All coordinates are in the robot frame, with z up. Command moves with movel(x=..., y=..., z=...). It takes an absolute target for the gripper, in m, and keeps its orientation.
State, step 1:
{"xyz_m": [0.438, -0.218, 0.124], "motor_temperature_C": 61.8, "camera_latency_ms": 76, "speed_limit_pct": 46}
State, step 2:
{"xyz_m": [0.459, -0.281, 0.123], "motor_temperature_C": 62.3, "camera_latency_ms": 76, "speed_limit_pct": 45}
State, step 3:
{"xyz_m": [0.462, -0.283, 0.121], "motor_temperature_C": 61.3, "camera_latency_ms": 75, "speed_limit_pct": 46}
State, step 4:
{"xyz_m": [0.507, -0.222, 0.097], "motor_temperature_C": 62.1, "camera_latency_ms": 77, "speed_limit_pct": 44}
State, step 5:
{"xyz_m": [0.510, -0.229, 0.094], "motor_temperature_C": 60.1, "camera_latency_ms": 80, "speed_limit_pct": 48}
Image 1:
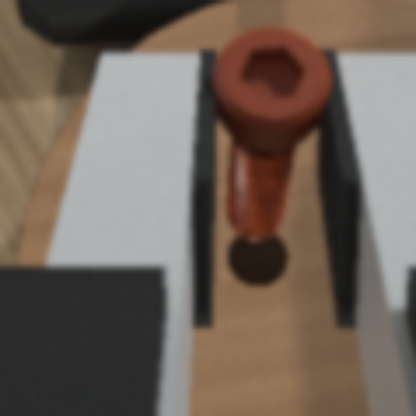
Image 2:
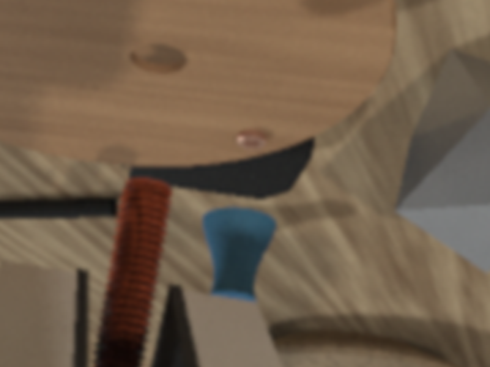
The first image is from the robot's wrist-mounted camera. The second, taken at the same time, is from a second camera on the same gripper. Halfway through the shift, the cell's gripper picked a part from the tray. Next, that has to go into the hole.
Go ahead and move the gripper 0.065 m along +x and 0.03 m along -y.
movel(x=0.575, y=-0.259, z=0.094)
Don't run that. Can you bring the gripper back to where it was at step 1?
movel(x=0.438, y=-0.218, z=0.124)
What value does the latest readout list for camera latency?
80 ms
